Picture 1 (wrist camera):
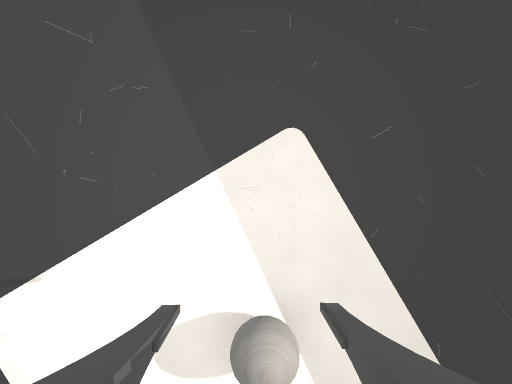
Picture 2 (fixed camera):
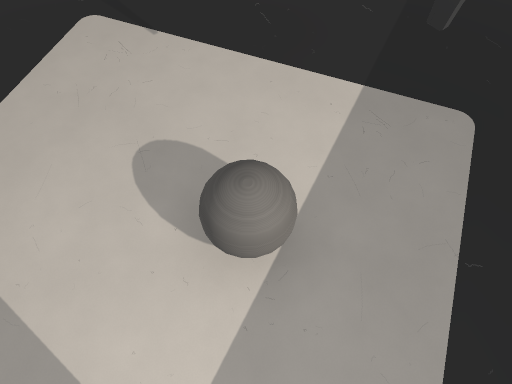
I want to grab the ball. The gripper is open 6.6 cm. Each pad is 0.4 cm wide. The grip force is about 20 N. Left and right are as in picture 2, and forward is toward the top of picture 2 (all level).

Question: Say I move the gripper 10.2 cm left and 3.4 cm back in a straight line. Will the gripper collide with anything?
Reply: No
